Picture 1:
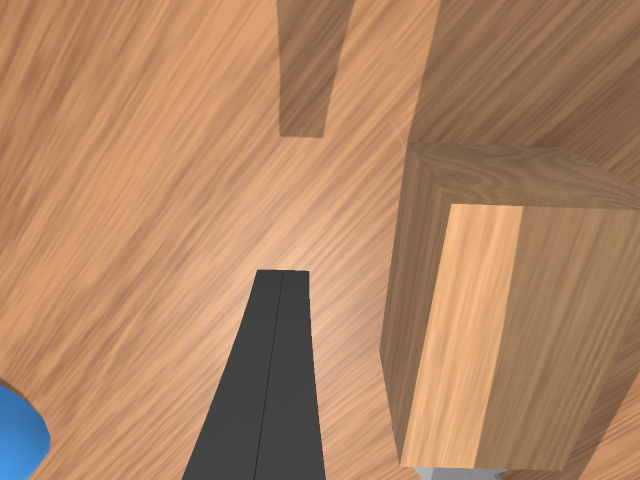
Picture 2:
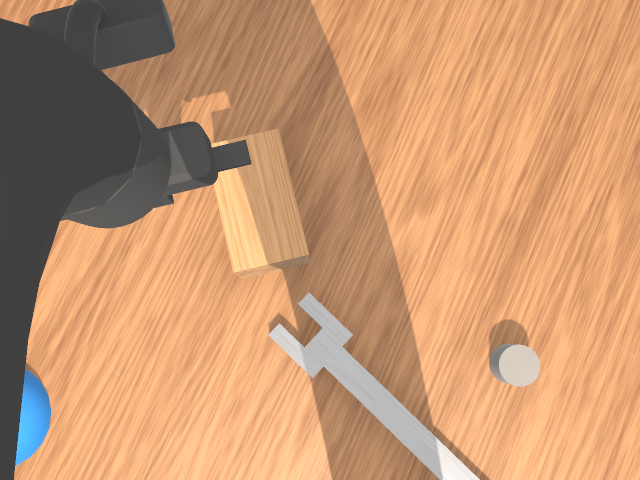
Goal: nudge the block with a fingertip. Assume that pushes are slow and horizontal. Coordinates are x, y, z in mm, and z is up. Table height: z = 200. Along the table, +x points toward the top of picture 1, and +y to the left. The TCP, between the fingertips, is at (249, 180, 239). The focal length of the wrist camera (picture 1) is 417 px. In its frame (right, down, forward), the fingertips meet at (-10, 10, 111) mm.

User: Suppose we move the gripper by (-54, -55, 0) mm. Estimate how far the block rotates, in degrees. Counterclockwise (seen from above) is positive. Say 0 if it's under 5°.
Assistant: 27

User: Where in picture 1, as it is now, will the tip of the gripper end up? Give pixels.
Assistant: (458, 417)

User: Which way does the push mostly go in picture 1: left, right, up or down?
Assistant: right

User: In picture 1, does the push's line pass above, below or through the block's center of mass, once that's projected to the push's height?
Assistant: Below it
